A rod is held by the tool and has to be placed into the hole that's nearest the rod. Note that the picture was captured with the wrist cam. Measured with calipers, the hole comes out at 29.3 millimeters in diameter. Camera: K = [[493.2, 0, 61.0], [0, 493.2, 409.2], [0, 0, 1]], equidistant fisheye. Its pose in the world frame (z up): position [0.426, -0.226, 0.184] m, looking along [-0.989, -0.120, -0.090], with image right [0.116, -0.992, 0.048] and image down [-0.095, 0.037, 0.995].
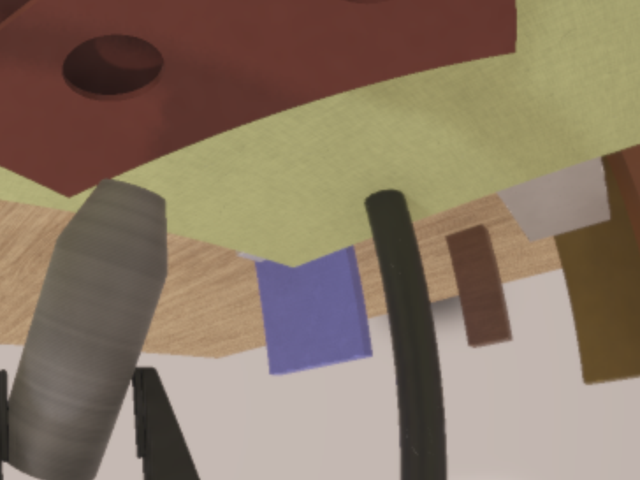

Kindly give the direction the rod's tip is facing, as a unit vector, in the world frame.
[0.41, -0.29, -0.87]
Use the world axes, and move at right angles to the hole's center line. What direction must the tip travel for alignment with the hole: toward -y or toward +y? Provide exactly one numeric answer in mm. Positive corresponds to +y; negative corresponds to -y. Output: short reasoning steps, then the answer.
Move to the right ≈ -0.9 mm, along [0.30, -0.95, 0.00]
Move away from the viewer ≈ 0.5 mm, along [-0.95, -0.30, 0.00]
y: -0.9 × -0.95 + 0.5 × -0.3 = 0.7 mm
Answer: +0.7
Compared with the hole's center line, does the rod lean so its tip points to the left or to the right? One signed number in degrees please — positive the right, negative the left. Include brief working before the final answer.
Tip at (133, 190)
50 mm back along its center line: (72, 378)
If it were straight, that would be at (152, 392)
The difference has a component of 84.1 px to the left
At about 4.2 px/mm, that's 84.1 / 4.2 = 20.0 mm
Its back end leans asin(20.0 / 50) = 24° that way, so its tip points to the right
Answer: +24
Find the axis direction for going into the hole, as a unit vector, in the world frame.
[0.00, 0.00, -1.00]
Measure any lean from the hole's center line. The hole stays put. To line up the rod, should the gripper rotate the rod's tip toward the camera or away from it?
Rotate the tip 19° away from the camera.
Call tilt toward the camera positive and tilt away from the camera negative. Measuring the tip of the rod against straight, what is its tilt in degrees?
+19°
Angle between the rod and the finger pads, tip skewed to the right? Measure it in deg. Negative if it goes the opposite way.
+18
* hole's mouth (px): (113, 70)
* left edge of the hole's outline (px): (62, 76)
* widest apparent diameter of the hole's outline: 103 px
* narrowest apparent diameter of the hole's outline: 66 px
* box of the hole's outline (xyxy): [62, 34, 164, 101]
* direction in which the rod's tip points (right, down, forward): [0.30, -0.91, -0.29]
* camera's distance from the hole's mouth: 15.1 cm
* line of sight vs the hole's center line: 46°
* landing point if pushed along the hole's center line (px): (116, 68)
